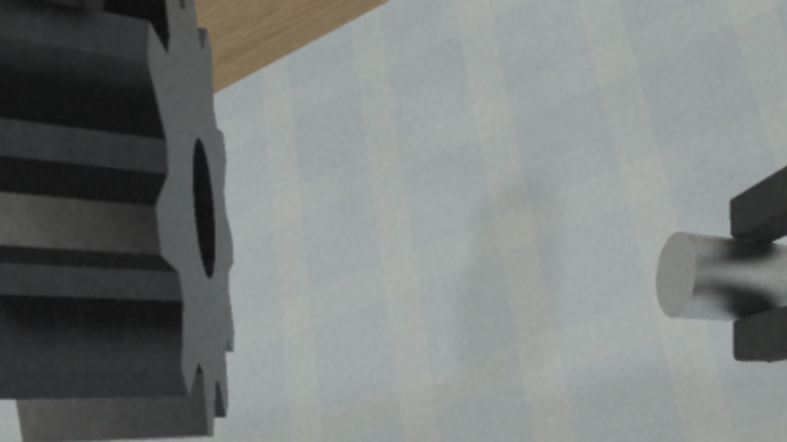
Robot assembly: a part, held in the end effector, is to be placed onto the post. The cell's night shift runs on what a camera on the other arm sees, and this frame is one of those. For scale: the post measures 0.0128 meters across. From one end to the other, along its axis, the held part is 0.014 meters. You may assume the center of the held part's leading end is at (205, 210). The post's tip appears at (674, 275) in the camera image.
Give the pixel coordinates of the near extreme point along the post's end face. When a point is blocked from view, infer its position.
(695, 277)
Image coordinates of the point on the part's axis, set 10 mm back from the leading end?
(78, 198)
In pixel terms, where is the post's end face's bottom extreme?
(670, 317)
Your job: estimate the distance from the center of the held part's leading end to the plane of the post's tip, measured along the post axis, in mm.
58
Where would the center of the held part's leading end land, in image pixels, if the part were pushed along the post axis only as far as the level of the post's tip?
(699, 260)
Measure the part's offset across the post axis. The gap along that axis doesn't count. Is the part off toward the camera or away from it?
toward
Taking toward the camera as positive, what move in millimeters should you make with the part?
-7 mm
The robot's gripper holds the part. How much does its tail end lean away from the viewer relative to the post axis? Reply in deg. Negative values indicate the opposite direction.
-3
